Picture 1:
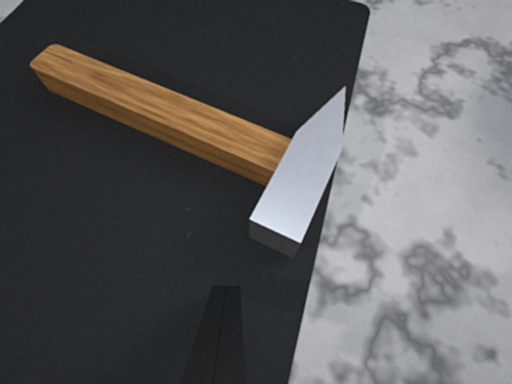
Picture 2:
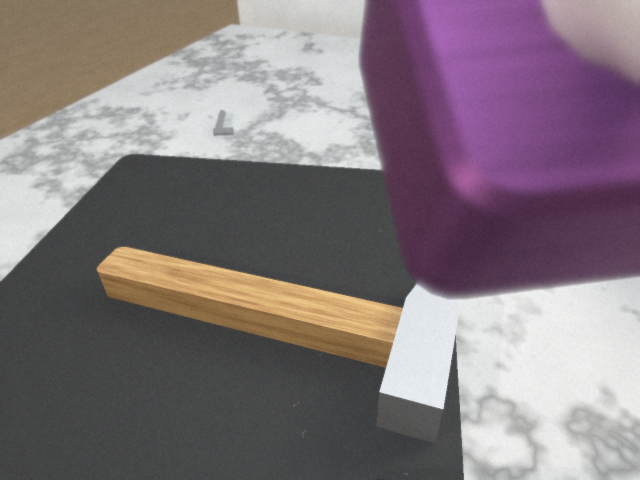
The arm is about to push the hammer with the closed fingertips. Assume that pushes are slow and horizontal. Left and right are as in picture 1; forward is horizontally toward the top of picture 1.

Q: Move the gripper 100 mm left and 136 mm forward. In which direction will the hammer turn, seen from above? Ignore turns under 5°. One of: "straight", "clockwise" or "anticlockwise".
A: clockwise
